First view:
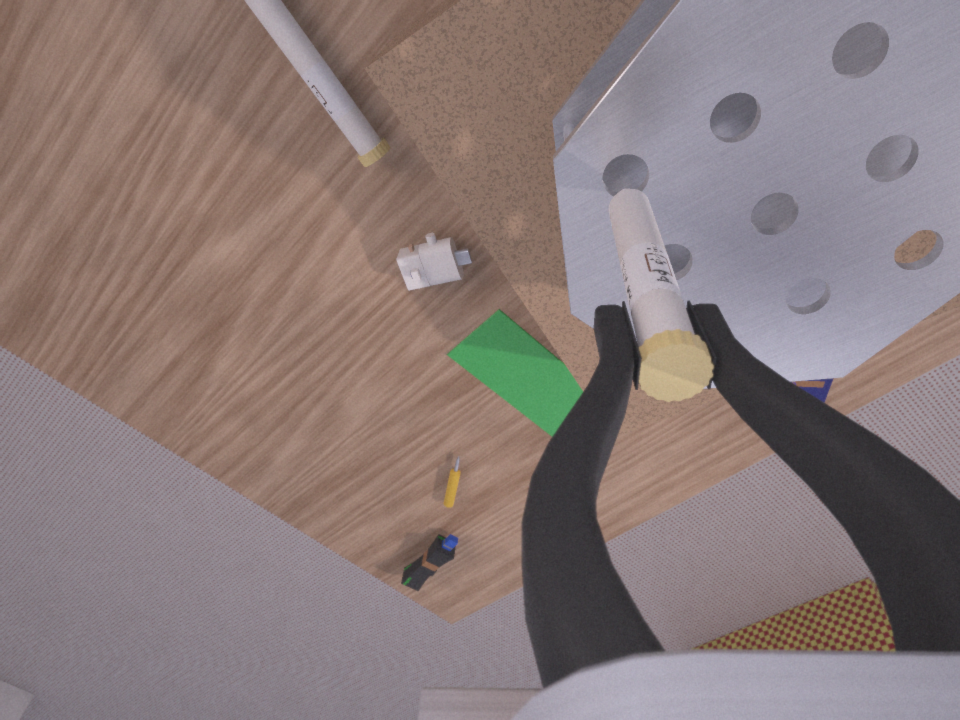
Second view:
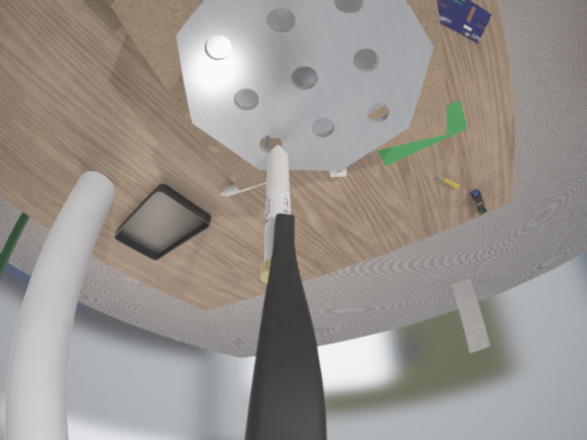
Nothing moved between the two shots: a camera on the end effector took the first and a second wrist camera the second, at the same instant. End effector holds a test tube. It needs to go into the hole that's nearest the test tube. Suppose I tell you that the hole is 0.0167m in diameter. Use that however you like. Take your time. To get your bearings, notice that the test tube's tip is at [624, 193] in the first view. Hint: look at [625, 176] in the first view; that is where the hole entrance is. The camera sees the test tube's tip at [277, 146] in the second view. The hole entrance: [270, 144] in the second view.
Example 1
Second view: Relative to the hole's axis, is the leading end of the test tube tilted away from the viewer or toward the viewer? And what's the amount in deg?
1° away
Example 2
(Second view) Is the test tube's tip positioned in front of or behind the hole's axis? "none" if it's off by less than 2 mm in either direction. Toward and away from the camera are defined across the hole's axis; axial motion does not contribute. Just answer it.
none
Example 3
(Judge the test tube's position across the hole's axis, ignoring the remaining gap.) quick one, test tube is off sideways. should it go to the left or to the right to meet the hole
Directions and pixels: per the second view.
to the left
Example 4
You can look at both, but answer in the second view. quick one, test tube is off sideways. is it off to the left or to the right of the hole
to the right
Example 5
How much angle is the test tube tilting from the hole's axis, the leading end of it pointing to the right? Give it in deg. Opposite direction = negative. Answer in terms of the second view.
-1
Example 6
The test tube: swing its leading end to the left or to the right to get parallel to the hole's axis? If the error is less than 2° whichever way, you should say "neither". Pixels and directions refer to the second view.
neither
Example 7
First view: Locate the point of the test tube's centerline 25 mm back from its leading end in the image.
[633, 223]
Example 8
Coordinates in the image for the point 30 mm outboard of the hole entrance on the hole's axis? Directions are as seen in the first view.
[634, 211]
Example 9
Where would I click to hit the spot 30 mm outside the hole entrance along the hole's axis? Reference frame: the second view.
[268, 170]
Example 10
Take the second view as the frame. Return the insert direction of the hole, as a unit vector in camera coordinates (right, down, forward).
[-0.04, -0.79, 0.61]
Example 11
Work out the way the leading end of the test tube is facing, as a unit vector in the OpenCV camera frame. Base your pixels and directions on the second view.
[-0.06, -0.78, 0.62]
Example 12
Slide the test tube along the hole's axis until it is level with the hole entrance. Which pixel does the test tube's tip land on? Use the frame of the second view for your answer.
[277, 145]
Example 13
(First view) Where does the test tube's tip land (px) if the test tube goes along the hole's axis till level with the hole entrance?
[624, 191]
